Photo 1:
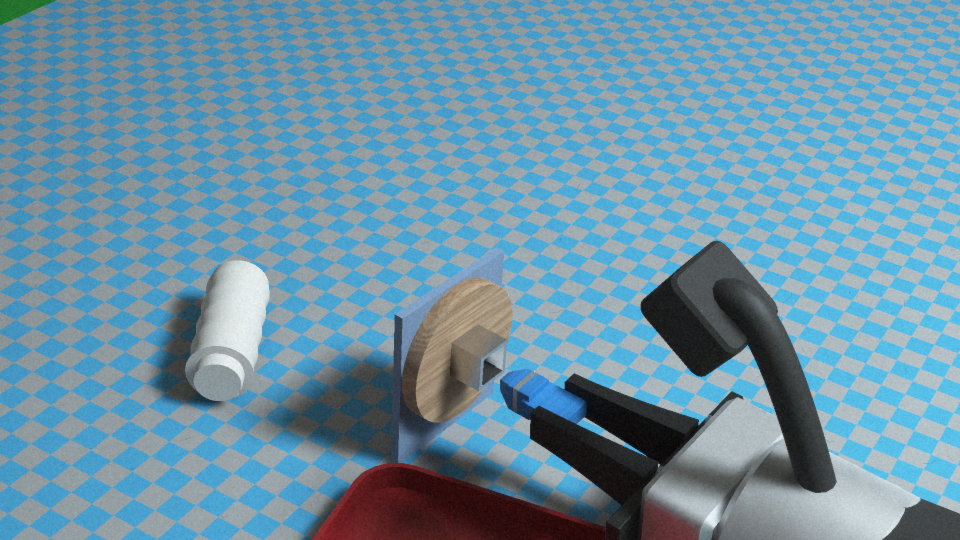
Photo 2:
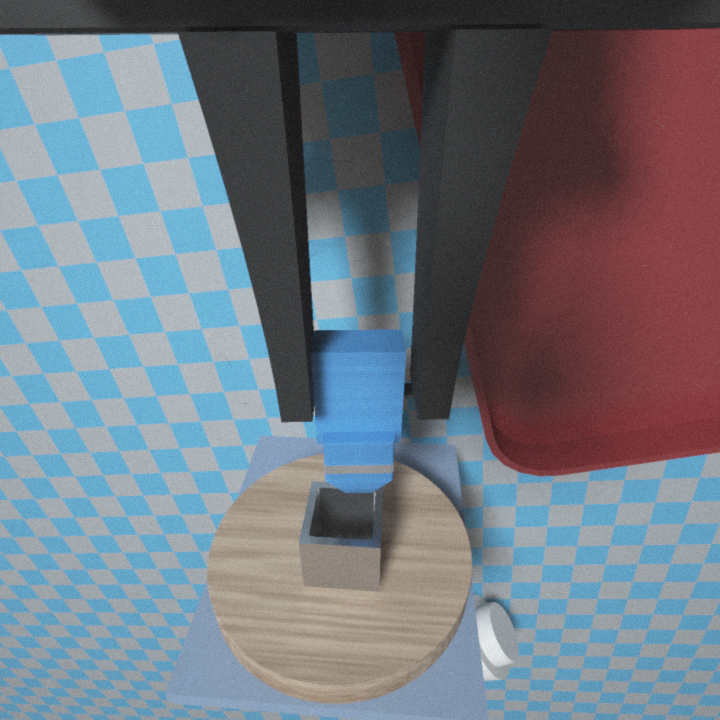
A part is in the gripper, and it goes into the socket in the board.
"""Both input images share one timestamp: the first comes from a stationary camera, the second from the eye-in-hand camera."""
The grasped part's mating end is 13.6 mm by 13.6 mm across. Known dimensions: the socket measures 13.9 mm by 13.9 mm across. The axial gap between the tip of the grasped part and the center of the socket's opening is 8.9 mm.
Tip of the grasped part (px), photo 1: (504, 380)
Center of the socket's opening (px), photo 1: (493, 365)
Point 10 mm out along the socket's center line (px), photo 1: (511, 375)
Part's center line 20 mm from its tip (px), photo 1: (542, 402)
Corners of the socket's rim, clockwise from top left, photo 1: (483, 360), (504, 345), (502, 370), (481, 386)
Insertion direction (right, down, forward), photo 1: [-0.78, -0.39, 0.49]
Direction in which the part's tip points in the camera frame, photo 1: [-0.77, -0.39, 0.50]
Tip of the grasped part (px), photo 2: (358, 481)
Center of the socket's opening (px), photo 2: (343, 512)
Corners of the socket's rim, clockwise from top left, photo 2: (318, 487), (375, 490), (372, 540), (308, 536)
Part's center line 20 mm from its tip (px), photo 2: (358, 411)
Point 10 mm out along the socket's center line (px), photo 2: (342, 481)
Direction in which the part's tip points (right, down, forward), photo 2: [0.00, 0.83, 0.55]
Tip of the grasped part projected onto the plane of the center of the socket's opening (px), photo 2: (358, 508)
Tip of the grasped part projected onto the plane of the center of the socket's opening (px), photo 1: (487, 371)
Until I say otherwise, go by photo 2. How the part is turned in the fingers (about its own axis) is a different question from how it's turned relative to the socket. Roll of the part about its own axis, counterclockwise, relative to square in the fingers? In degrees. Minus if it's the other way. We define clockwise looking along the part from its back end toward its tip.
0
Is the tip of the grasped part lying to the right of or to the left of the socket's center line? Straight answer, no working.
Right
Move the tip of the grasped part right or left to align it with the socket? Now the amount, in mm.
4 mm left
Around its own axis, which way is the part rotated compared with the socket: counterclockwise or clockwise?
Counterclockwise
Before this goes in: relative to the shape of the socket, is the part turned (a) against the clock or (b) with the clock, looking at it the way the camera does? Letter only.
a
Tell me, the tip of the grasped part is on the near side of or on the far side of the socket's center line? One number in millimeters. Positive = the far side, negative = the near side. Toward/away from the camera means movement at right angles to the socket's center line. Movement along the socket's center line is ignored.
1
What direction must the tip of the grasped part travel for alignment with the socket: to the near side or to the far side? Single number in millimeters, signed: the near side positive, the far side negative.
1
